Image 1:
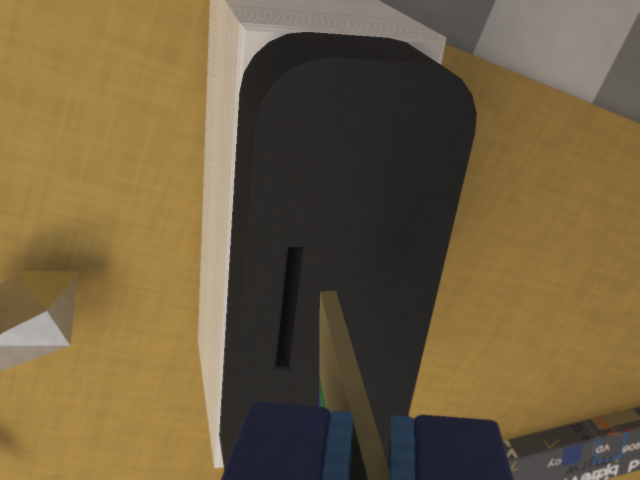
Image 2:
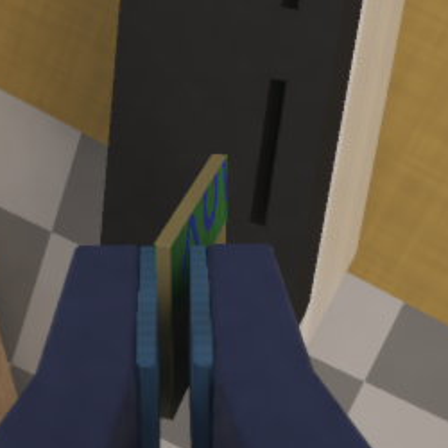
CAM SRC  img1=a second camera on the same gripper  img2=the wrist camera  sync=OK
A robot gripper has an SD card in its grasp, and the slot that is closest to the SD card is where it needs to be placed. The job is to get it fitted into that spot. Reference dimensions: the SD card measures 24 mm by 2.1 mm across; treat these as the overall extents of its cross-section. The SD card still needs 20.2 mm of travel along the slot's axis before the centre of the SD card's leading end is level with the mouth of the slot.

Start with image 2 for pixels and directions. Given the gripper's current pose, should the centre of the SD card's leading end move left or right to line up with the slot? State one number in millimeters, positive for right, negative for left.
1.3

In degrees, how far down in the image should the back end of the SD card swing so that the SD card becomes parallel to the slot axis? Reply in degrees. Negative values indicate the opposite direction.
0

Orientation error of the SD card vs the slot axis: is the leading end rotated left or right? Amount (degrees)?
5° left

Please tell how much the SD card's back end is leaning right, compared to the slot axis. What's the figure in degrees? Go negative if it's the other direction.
5

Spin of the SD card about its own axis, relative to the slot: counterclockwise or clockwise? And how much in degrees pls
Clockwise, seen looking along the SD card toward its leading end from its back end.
6° counterclockwise

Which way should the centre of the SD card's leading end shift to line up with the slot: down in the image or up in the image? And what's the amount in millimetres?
5.2 mm up

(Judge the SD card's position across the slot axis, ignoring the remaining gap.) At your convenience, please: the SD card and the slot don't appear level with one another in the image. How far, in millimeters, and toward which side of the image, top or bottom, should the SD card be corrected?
Toward the top, 5.2 mm

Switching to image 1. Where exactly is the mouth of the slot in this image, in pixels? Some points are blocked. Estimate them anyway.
[289, 311]

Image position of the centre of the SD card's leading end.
[326, 362]

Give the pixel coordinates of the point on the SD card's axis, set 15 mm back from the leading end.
[345, 443]

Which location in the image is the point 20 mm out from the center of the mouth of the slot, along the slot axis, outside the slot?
[316, 391]

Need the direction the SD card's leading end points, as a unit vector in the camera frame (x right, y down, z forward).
[-0.14, -0.48, 0.86]

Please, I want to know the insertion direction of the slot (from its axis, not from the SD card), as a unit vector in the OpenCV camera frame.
[-0.24, -0.48, 0.84]

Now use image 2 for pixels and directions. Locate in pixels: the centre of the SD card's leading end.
[219, 232]

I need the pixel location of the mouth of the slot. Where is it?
[266, 155]

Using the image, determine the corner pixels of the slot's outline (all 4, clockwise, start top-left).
[269, 79], [285, 82], [263, 227], [248, 223]

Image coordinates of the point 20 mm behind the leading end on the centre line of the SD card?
[186, 292]

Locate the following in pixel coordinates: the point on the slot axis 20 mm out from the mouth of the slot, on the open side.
[228, 199]

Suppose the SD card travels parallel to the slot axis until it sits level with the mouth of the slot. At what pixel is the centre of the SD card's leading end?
[257, 185]

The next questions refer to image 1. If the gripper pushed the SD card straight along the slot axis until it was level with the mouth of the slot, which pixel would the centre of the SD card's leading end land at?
[296, 284]

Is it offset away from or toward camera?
Toward

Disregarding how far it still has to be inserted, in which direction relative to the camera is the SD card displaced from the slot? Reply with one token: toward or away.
toward

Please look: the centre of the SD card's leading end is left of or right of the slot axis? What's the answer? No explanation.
Right

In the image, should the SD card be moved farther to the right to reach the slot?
No
